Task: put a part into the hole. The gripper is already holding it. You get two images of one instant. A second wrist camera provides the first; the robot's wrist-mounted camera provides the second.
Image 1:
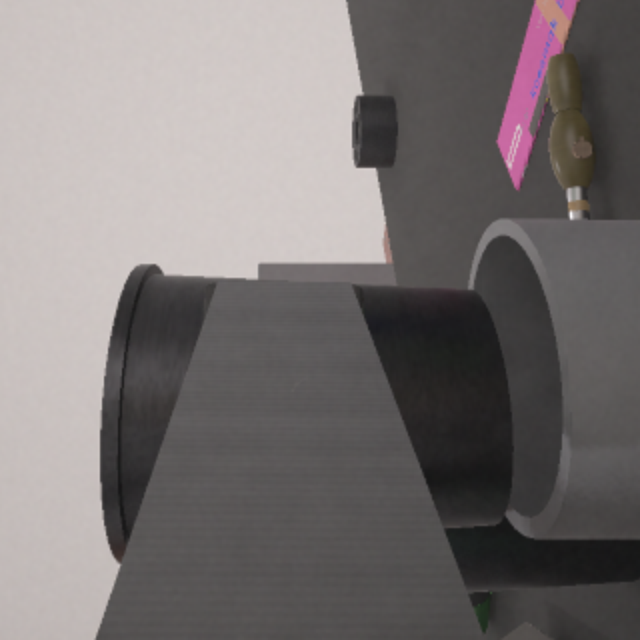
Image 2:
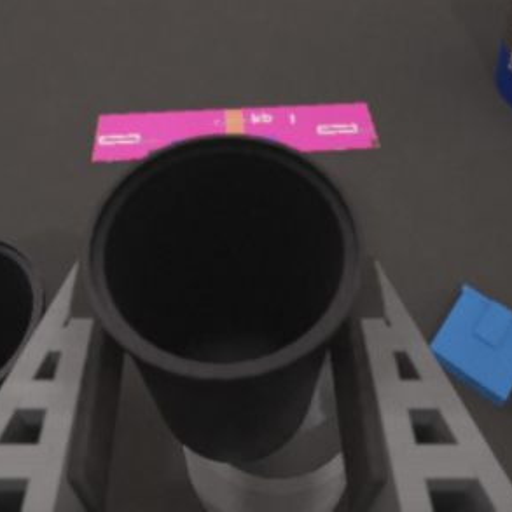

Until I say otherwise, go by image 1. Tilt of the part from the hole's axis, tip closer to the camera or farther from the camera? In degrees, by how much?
1° closer
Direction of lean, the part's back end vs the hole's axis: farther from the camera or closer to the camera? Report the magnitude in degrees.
1° farther
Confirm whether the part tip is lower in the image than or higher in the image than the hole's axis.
Lower
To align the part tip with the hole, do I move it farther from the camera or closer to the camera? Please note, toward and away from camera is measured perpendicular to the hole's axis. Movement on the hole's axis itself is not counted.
Closer
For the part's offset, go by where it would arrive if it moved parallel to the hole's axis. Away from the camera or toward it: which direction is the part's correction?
Toward the camera.
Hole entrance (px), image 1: [507, 368]
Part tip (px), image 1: [477, 400]
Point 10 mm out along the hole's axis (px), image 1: [432, 367]
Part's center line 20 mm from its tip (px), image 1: [335, 401]
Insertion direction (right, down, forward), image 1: [1.00, 0.01, 0.00]
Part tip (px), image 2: [234, 374]
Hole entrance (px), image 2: [273, 376]
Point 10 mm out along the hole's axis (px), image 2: [275, 354]
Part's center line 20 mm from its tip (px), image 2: [230, 326]
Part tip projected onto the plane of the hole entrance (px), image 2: [234, 379]
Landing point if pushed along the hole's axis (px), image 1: [495, 400]
